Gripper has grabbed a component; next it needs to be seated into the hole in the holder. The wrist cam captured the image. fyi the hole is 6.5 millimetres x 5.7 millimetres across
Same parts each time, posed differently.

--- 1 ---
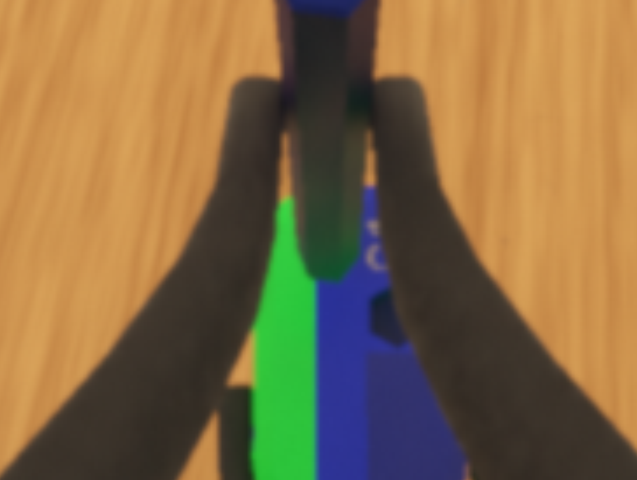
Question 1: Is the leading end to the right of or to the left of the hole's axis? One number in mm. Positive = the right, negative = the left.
-7.0
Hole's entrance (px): [397, 315]
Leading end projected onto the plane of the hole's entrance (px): [327, 272]
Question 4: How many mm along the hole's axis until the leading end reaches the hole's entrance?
Can't tell exactly when looking along the axis: about 2 to 19 mm. A look from the side would help.

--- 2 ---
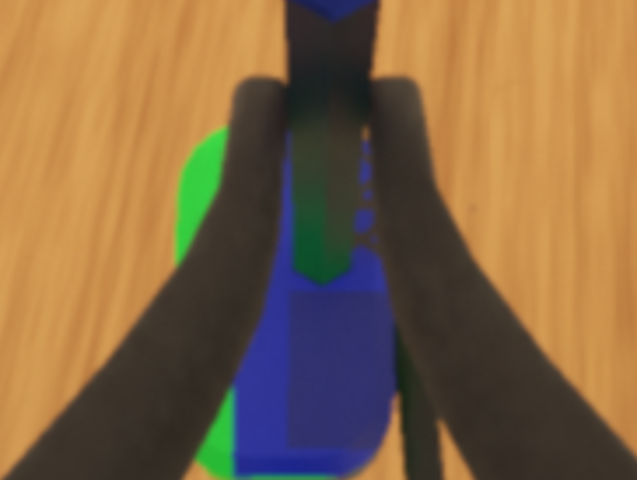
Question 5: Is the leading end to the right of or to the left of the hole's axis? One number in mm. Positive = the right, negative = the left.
0.0
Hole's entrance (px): [321, 252]
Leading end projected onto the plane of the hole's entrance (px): [322, 253]
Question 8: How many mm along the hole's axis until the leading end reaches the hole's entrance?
Can't tell exactly when looking along the axis: about 0 to 9 mm. A look from the side would help.

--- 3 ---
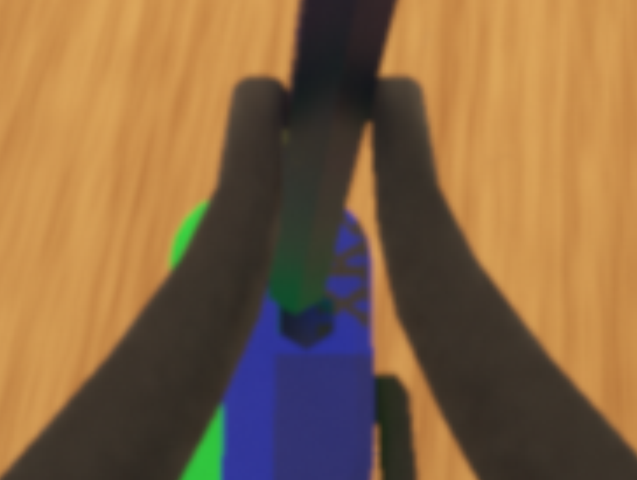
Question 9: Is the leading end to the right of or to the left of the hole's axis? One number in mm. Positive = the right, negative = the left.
-0.9
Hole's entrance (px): [306, 317]
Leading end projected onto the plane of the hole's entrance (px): [297, 309]
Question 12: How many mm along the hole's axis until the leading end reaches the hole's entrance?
Can't tell exactly when looking along the axis: about 4 to 22 mm. A look from the side would help.

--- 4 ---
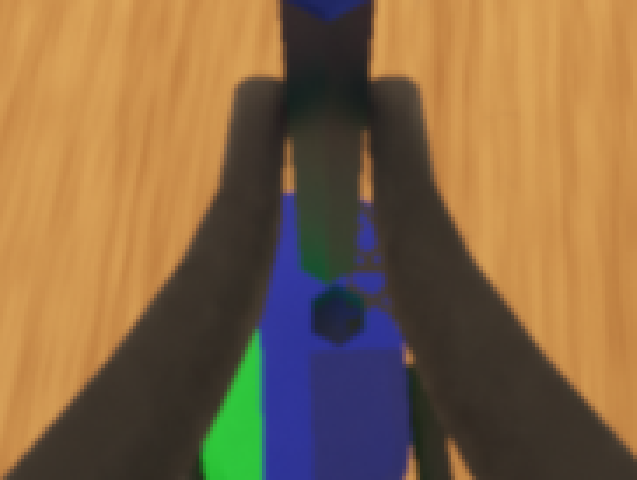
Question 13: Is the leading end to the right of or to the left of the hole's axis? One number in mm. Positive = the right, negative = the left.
-1.1
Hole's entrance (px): [338, 315]
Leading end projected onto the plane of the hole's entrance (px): [327, 284]
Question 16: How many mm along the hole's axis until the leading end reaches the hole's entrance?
Can't tell exactly when looking along the axis: about 8 to 26 mm. A look from the side would help.

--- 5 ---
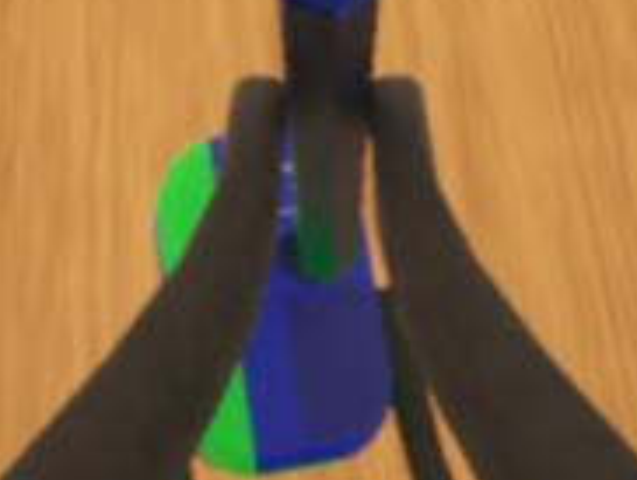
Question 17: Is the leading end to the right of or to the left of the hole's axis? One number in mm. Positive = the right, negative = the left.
+1.0
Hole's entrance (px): [306, 253]
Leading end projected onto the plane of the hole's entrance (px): [315, 265]
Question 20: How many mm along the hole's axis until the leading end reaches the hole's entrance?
Can't tell exactly when looking along the axis: about 2 to 20 mm. A look from the side would help.

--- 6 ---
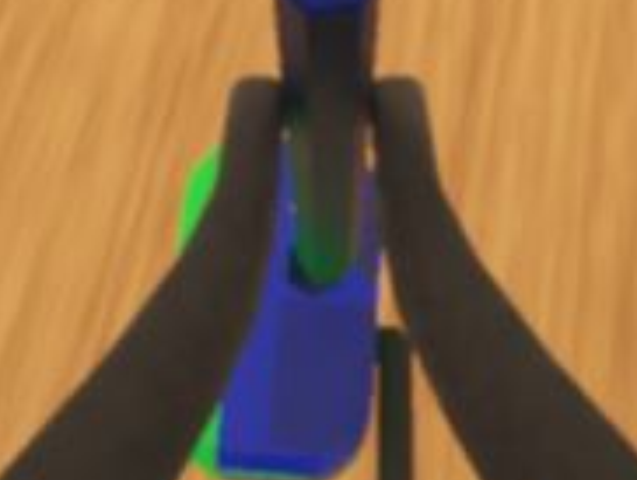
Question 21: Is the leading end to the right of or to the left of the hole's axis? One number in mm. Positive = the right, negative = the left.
+1.4
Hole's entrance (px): [314, 266]
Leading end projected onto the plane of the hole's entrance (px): [328, 274]
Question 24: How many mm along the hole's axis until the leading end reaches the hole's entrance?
Can't tell exactly when looking along the axis: about 2 to 20 mm. A look from the side would help.

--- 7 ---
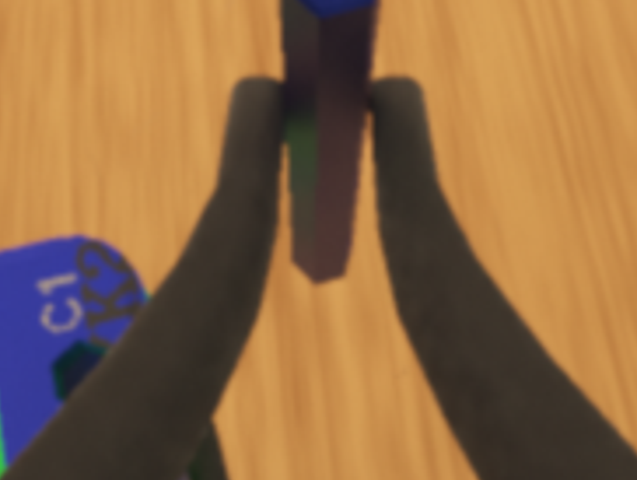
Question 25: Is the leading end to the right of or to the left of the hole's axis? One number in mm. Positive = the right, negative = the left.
+22.3
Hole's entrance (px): [83, 374]
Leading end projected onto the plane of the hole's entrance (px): [322, 255]
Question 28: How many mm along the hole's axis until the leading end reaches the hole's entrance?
Can't tell exactly when looking along the axis: about 0 to 9 mm. A look from the side would help.
